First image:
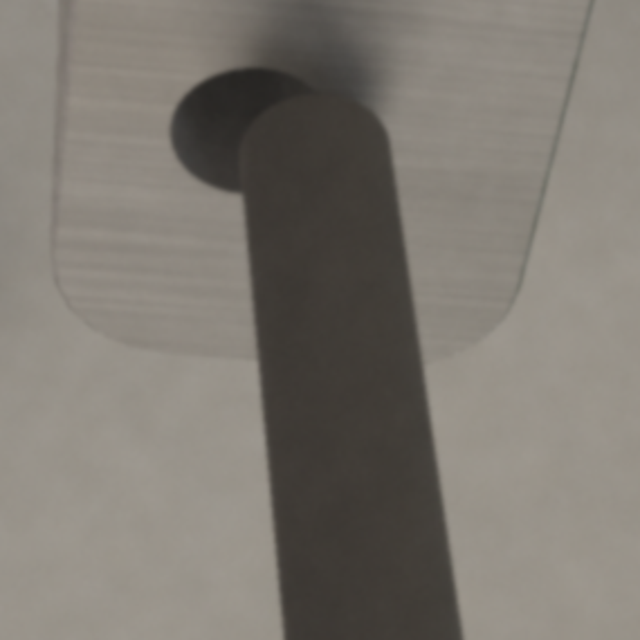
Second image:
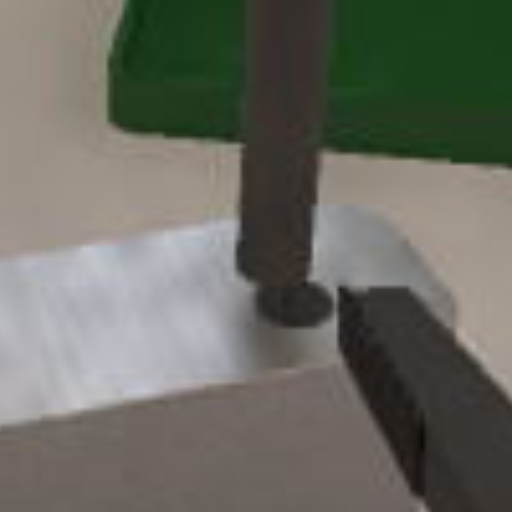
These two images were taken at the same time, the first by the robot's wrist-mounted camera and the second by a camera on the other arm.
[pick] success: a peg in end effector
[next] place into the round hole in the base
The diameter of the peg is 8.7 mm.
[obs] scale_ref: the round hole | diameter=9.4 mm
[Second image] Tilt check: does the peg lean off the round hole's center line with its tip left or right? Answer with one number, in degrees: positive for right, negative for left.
+1

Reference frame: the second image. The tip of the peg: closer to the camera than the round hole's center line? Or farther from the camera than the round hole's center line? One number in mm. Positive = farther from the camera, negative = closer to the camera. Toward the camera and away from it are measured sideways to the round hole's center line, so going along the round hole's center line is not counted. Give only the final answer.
+2.4

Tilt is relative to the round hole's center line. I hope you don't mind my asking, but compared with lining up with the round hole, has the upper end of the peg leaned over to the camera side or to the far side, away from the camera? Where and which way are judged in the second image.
Far side

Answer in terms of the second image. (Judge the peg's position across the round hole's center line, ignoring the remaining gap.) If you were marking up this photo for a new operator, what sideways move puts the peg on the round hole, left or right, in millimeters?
Right, 2.8 mm

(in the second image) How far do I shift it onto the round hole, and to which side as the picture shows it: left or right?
2.8 mm to the right
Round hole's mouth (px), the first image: [251, 132]
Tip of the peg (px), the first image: [315, 154]
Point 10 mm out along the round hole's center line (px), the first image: [256, 249]
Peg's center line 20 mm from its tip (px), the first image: [345, 403]
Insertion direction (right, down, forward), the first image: [-0.05, -0.75, 0.66]
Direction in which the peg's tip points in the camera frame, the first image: [-0.09, -0.75, 0.66]
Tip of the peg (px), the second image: [272, 266]
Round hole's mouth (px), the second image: [293, 302]
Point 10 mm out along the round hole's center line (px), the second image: [301, 233]
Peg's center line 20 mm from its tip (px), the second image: [283, 117]
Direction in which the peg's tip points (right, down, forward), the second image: [0.04, 0.84, 0.54]
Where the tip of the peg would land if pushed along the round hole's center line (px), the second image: [270, 287]
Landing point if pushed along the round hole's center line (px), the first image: [312, 118]
